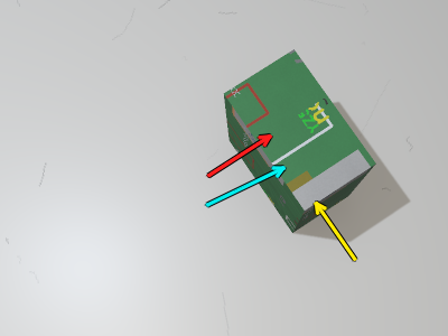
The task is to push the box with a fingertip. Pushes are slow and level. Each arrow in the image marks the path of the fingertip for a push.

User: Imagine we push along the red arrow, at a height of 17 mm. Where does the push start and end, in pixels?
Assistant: From (208, 175) to (269, 136)

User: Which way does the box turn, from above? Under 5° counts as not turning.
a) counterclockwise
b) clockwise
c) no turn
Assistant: b
